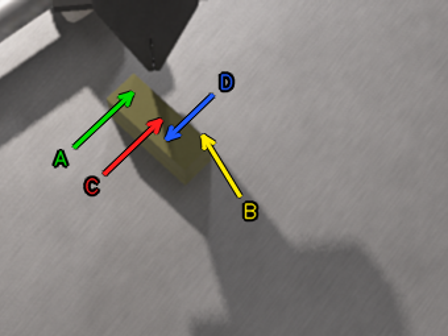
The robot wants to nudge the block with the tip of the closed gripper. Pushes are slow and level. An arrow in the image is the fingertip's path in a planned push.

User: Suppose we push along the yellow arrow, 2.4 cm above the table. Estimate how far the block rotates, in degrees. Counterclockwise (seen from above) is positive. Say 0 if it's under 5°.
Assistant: 13
